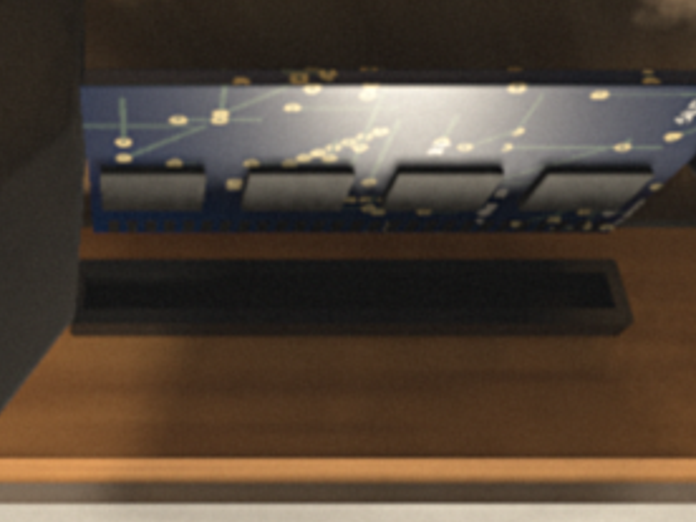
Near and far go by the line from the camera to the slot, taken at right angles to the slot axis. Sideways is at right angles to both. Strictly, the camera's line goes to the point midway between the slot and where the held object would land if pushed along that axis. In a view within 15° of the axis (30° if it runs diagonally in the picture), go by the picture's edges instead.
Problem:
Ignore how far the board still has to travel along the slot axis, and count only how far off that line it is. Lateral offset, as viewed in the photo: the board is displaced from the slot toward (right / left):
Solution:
Left
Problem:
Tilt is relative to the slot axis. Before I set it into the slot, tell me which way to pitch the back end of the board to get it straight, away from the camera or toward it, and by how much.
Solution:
Away from the camera by 2°
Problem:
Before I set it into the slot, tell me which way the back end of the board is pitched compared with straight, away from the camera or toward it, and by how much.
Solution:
Toward the camera by 2°
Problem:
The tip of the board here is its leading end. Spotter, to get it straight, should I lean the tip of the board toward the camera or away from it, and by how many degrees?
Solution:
Toward the camera, 2°
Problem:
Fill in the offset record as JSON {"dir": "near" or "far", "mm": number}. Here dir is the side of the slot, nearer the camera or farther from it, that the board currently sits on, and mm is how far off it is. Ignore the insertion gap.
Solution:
{"dir": "far", "mm": 4.3}
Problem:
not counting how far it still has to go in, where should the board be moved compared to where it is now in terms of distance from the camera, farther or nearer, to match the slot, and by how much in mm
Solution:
nearer, 4.3 mm
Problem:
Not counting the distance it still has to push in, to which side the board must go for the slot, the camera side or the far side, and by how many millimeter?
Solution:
To the camera side, 4.3 mm.
